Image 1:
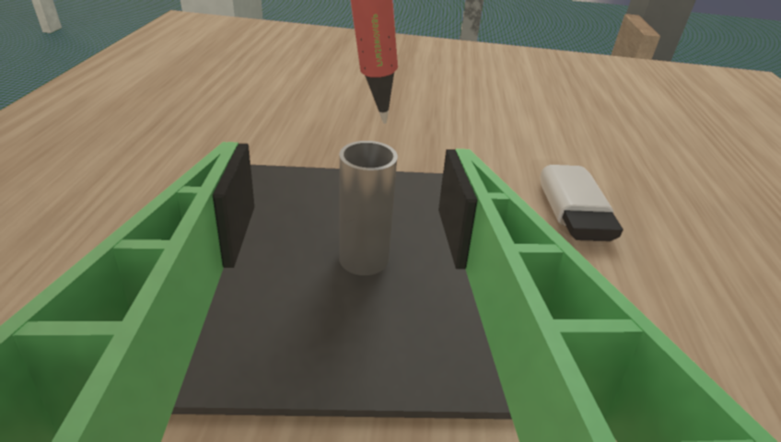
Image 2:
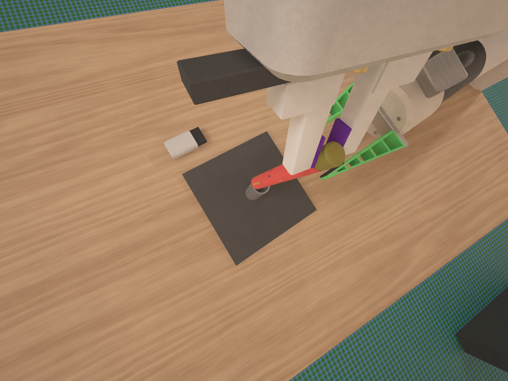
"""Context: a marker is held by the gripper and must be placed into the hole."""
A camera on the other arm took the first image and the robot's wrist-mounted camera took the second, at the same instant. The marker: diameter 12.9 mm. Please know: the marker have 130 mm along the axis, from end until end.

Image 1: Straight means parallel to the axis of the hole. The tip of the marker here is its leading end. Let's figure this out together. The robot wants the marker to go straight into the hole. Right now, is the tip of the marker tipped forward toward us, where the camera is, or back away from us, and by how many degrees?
Back away from us, 4.3 degrees.

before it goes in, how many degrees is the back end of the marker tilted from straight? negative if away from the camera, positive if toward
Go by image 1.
+4.3°

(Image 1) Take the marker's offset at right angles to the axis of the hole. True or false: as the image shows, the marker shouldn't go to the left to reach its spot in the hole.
False

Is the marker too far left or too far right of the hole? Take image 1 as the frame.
right

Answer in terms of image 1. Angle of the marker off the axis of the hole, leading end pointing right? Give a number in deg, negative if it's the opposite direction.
+8.7

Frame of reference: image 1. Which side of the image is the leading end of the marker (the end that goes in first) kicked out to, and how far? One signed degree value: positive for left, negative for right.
-8.7°

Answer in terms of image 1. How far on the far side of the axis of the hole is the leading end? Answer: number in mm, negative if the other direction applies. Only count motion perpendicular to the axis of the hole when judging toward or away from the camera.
+12.8

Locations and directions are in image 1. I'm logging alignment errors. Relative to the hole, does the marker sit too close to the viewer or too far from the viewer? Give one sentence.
It sits too far from the viewer.
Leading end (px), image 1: (384, 122)
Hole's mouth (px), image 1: (368, 154)
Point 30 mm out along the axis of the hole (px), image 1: (372, 71)
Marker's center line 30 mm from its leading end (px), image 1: (376, 41)
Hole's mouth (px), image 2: (261, 185)
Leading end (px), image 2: (250, 185)
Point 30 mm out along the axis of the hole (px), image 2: (268, 178)
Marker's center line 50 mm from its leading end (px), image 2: (269, 178)
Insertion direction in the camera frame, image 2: [-0.20, 0.19, 0.96]
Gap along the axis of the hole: 6.3 mm
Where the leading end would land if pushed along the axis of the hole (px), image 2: (249, 186)
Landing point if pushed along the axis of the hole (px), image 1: (383, 138)
